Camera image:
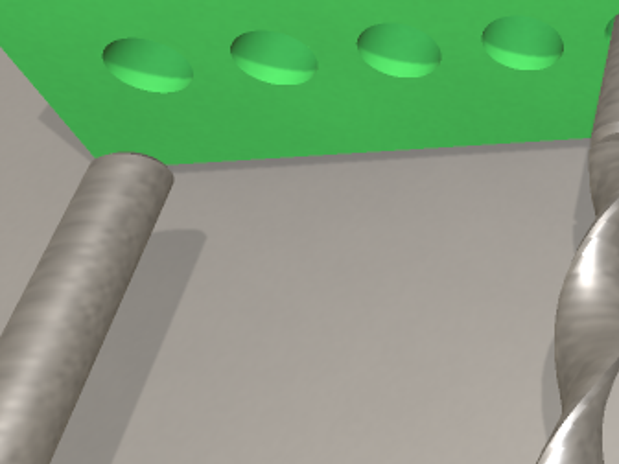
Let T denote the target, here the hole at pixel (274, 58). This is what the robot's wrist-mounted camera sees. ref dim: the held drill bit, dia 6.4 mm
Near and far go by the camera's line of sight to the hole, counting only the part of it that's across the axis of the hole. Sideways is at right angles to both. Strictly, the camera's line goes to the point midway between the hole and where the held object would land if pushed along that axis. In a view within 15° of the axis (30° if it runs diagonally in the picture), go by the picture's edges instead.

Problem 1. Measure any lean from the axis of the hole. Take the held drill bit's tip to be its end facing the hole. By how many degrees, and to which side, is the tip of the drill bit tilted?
5.0° to the left
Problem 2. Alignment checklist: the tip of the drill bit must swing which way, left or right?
right
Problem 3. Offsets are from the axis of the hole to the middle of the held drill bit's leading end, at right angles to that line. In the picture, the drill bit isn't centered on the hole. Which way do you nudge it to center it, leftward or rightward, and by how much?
Rightward, 5.4 mm
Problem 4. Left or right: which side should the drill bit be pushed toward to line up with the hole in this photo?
right
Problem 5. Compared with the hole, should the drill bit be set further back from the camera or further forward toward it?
Further forward
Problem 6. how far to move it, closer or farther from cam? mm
closer, 6.2 mm
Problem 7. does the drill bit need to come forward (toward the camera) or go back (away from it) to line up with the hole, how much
forward, 6.2 mm
